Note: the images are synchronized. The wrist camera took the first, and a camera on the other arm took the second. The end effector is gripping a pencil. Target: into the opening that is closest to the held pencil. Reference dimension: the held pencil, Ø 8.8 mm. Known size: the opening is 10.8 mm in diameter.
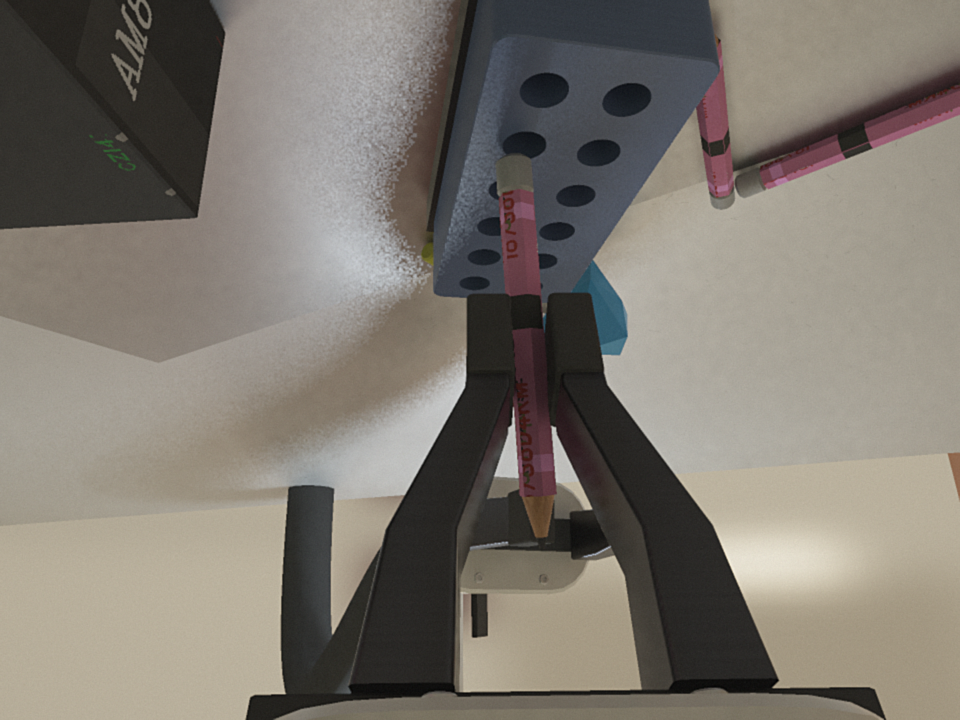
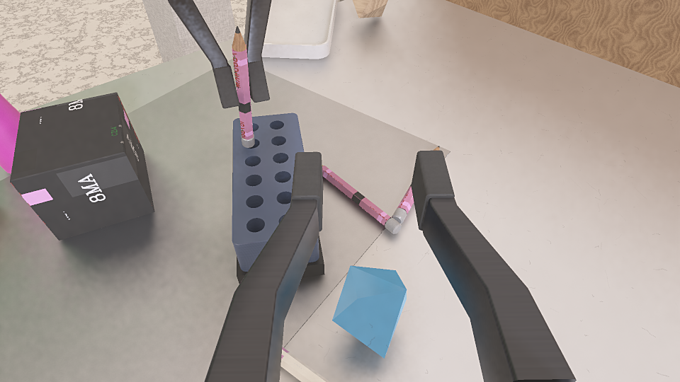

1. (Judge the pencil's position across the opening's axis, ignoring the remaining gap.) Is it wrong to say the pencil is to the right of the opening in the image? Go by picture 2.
Yes
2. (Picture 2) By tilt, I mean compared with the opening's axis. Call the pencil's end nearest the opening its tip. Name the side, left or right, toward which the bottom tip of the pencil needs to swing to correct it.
right
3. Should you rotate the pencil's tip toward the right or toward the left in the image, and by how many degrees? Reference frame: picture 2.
Toward the right, 4°
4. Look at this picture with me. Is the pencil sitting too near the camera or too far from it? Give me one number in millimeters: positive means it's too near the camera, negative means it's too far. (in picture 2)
+2.4 mm
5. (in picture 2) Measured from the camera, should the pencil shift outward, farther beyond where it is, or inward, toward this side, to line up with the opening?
Outward
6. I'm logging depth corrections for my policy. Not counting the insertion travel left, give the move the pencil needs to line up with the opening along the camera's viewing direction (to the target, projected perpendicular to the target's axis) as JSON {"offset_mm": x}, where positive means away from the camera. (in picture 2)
{"offset_mm": 2.4}
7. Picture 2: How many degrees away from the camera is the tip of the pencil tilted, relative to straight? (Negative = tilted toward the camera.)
12°
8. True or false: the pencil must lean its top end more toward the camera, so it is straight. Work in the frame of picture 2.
False
